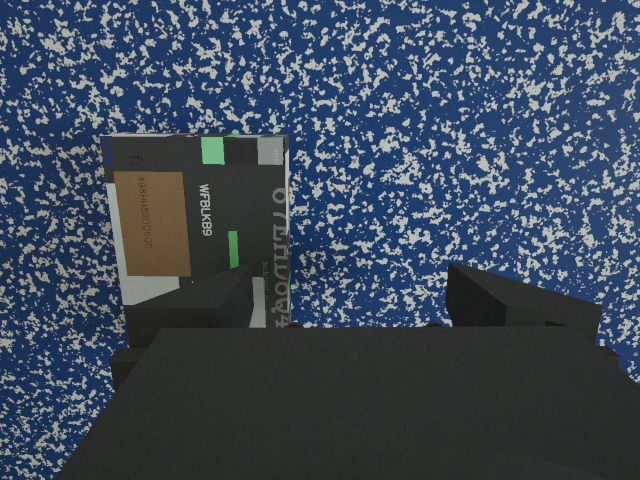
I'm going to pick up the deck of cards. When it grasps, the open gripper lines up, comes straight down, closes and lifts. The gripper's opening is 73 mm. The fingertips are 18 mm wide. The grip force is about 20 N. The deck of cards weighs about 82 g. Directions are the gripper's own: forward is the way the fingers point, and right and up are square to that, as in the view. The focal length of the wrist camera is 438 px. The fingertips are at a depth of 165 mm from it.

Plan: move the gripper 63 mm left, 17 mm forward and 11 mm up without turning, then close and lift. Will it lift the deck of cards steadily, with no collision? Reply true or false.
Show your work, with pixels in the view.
Open fingertips: (102, 245) and (282, 244)
Their height above the table: 3 mm
Way in: a finger hits the deck of cards at (278, 238).
Answer: false

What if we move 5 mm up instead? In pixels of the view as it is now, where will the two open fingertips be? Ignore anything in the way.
(250, 273) and (446, 271)

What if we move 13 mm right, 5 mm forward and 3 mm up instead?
(289, 273) and (478, 272)

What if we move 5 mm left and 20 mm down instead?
(242, 333) and (430, 332)
